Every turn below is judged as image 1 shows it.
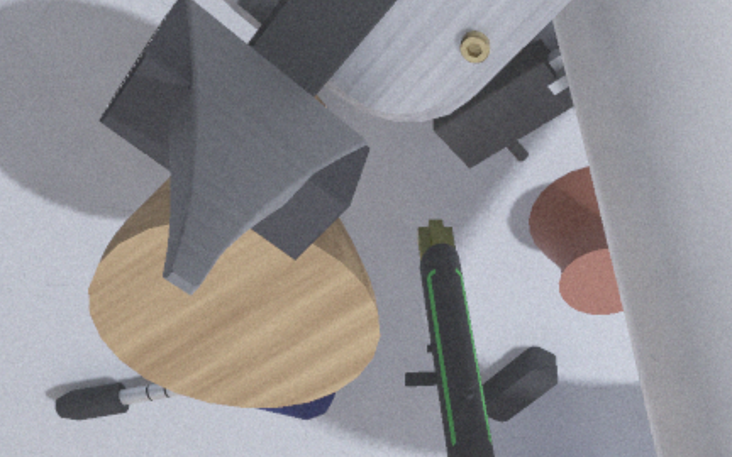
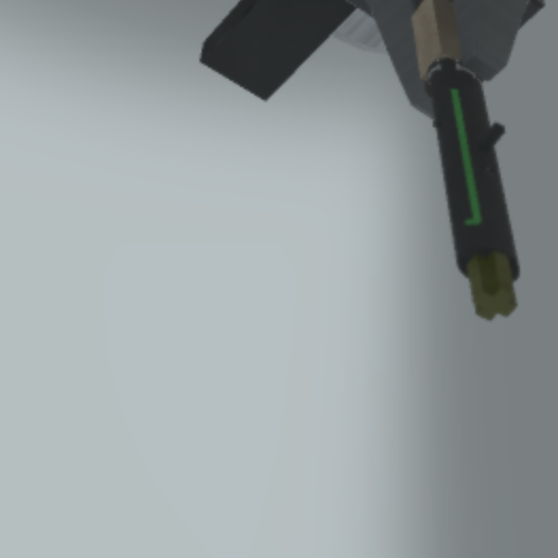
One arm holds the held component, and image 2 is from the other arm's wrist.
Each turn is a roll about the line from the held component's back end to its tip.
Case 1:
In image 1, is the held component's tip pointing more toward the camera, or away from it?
Away
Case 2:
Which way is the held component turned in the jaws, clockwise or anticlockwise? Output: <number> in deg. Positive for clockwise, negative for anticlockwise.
6
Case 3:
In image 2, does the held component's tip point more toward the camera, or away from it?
Toward
